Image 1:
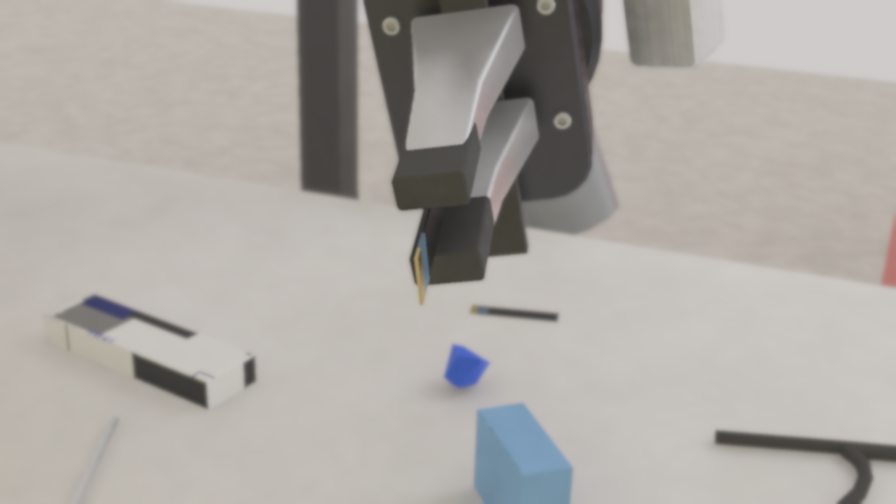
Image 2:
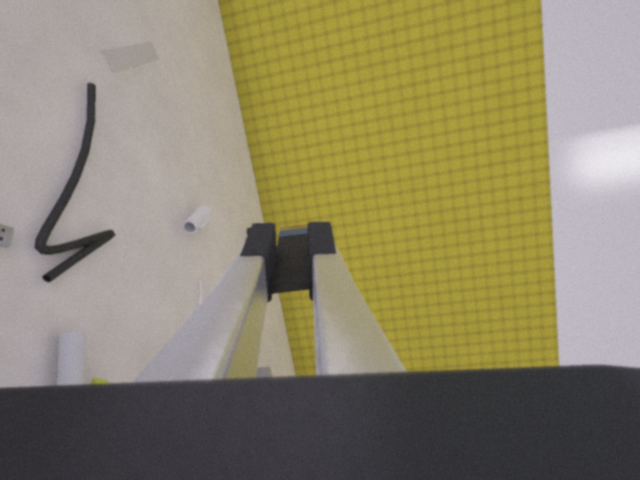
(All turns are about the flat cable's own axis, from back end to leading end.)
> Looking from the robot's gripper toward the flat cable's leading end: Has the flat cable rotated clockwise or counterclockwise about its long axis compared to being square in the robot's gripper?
Counterclockwise

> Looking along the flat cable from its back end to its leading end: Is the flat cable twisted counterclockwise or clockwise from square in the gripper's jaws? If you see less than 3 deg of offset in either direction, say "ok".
Counterclockwise

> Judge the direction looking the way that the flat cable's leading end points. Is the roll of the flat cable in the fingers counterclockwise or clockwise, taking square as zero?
Counterclockwise

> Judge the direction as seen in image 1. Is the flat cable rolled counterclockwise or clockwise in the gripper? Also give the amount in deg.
Clockwise, 5.9 deg
